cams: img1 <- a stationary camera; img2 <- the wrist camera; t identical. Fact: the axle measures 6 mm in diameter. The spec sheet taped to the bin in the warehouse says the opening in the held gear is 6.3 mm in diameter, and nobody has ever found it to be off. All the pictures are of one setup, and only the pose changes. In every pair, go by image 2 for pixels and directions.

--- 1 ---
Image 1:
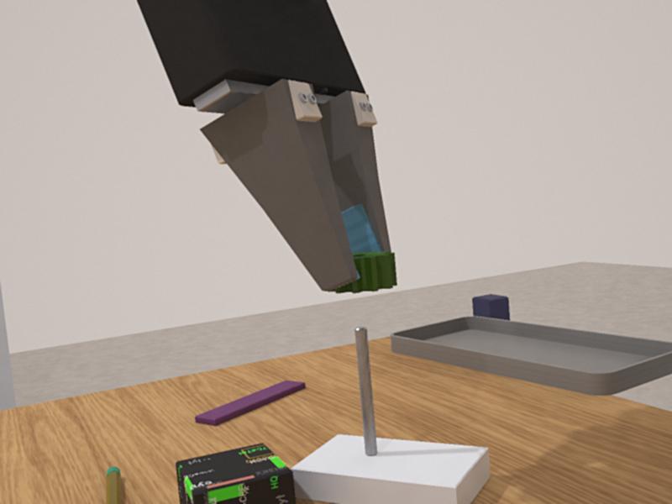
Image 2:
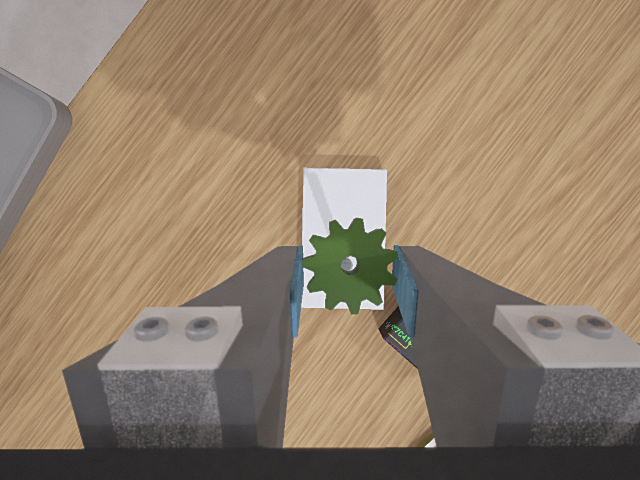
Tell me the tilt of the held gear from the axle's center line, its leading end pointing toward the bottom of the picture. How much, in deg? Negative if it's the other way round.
0
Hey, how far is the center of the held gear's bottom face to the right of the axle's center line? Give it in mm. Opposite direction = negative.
+0.1
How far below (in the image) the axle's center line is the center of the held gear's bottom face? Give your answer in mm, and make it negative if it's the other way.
-2.6

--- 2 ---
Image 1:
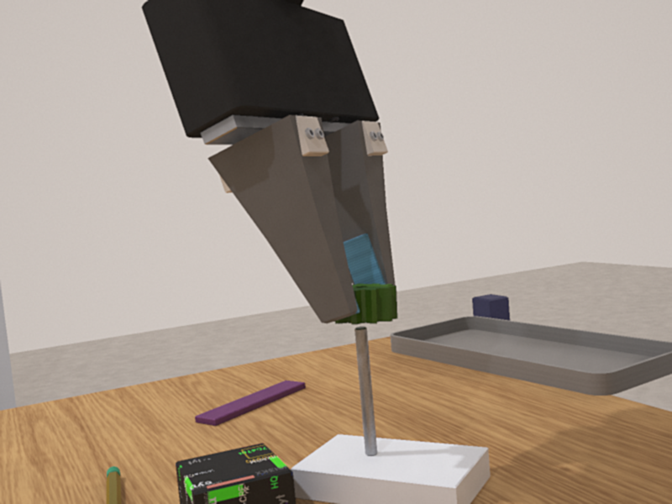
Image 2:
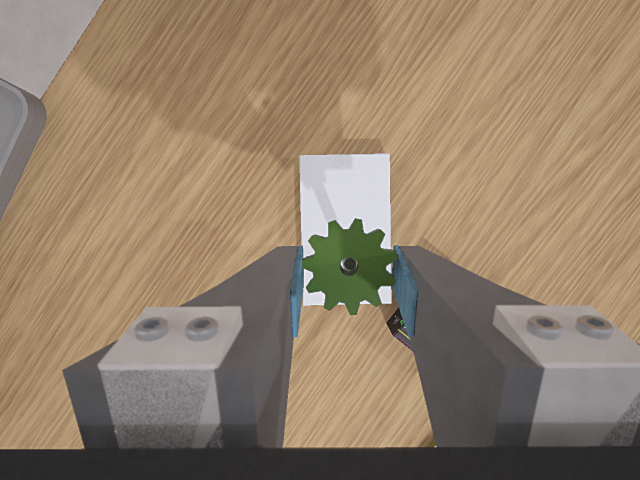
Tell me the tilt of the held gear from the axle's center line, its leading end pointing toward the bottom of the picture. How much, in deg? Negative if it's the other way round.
+1
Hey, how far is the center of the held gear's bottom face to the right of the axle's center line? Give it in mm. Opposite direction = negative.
-0.6
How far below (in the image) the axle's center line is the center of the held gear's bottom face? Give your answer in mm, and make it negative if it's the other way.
-1.2

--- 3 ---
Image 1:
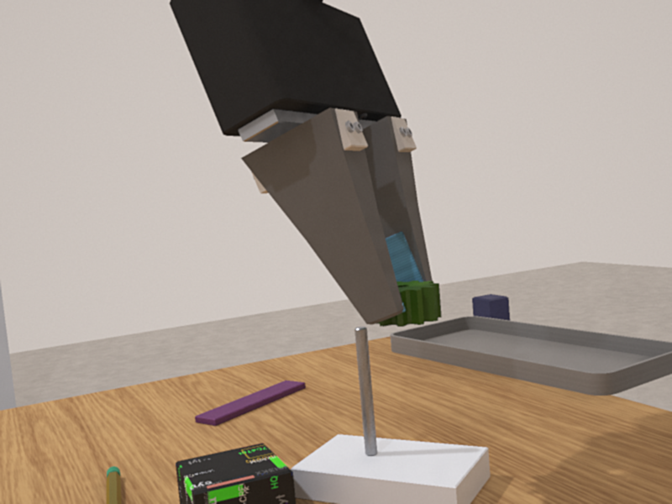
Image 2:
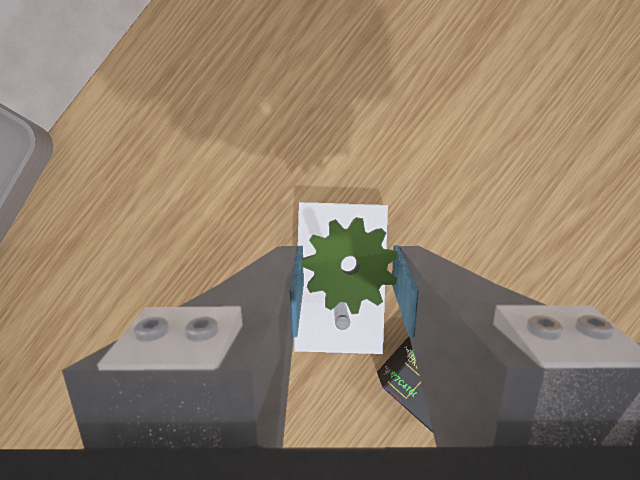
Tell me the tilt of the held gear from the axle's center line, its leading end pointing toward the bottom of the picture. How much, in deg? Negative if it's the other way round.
0
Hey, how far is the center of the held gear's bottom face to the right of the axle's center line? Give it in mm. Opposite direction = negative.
+1.7
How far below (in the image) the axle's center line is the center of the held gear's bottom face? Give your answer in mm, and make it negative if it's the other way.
-23.7

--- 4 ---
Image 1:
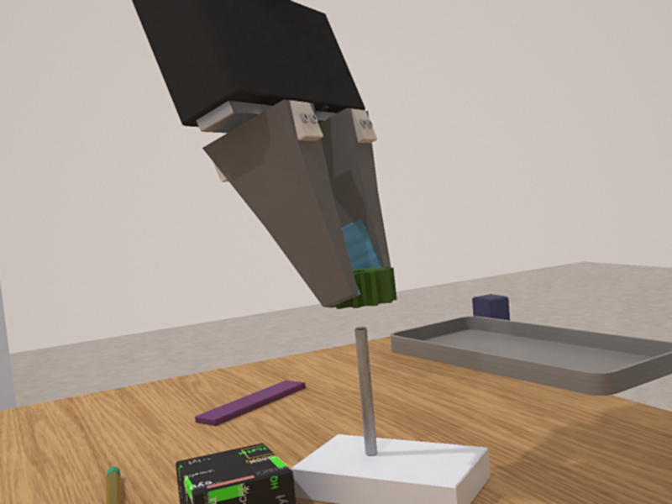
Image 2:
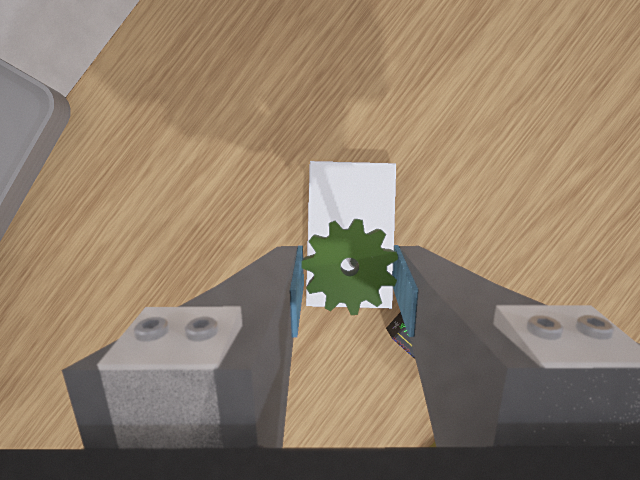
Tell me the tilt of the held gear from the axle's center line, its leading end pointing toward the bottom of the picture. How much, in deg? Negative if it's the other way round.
-2
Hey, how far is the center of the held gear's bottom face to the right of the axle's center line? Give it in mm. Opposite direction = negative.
-3.6
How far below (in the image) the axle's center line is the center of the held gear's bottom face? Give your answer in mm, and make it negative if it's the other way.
-0.5

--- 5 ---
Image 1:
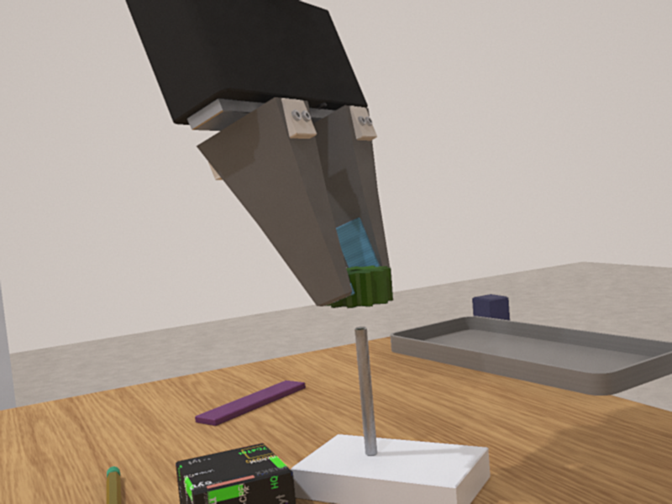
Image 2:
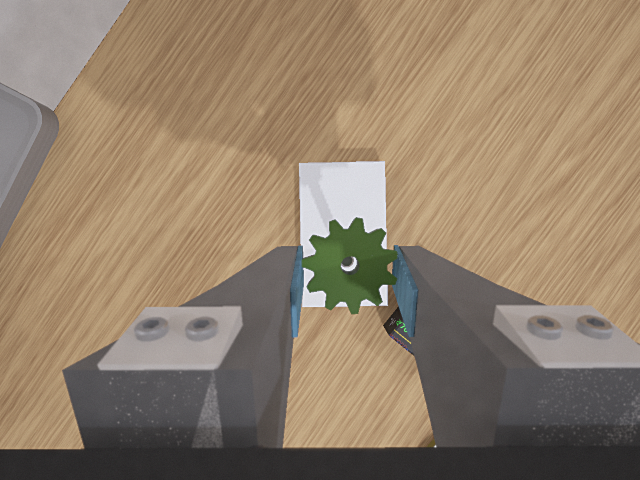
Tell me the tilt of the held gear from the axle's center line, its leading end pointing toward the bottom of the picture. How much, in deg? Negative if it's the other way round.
0
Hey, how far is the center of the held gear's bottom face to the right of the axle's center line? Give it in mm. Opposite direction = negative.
+0.1
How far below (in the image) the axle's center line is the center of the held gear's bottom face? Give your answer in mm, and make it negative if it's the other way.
0.0

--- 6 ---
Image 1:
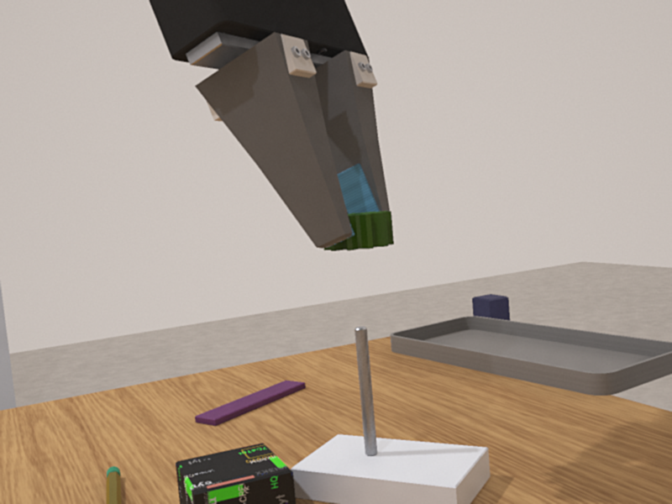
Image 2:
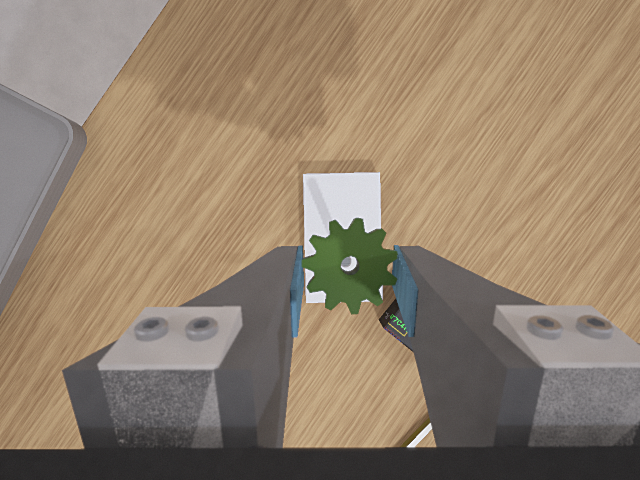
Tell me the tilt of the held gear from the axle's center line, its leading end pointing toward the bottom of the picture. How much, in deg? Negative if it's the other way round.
0
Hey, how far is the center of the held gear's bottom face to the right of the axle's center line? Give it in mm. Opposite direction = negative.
-0.6
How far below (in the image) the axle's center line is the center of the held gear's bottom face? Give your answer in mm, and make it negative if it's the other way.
-2.3
